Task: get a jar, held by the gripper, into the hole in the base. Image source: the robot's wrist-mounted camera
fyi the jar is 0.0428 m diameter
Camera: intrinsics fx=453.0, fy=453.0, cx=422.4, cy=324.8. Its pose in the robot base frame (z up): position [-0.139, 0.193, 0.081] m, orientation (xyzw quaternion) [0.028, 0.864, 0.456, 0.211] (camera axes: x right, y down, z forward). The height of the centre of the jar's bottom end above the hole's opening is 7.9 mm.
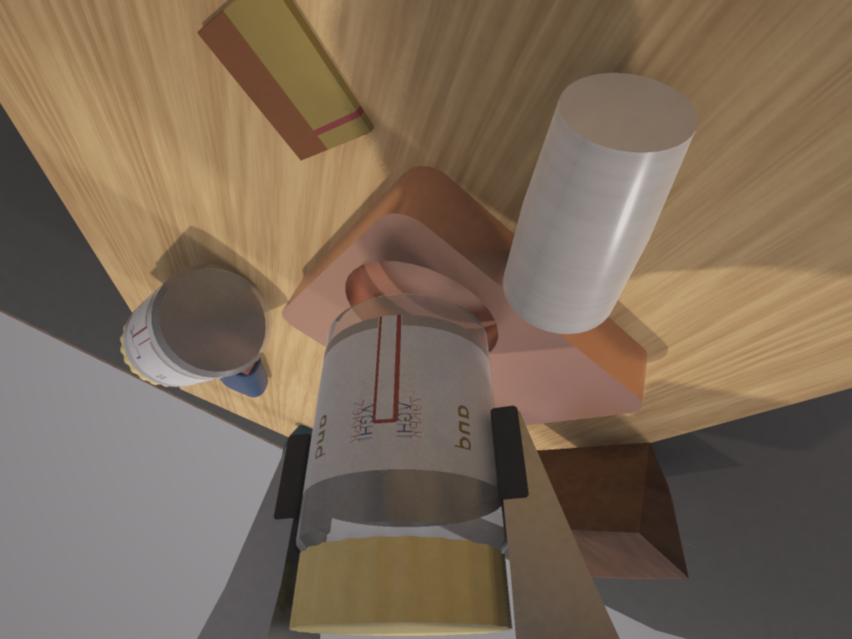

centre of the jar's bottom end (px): (407, 339)
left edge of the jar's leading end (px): (336, 328)
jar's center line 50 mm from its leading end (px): (403, 538)
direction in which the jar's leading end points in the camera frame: [0.00, -0.80, 0.60]
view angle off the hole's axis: 60 degrees
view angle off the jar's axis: 55 degrees
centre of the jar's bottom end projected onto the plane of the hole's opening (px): (417, 317)

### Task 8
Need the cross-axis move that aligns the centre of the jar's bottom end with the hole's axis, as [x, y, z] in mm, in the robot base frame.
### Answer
[-0.5, 0.0, 0.0]

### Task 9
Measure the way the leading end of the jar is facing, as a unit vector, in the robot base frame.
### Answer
[0.35, 0.00, -0.94]

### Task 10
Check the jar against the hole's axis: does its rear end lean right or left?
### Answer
right

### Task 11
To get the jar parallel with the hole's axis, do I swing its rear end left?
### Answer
yes

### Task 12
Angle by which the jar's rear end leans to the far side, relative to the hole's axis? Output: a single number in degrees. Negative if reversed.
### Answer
-10

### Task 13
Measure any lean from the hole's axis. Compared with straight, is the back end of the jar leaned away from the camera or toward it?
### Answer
Toward the camera

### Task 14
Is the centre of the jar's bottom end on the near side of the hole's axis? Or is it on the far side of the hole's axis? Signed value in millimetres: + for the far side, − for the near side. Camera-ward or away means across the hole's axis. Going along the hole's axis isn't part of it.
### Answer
0.3

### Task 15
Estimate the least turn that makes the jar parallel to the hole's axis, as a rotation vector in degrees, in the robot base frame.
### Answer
[0, 21, 0]
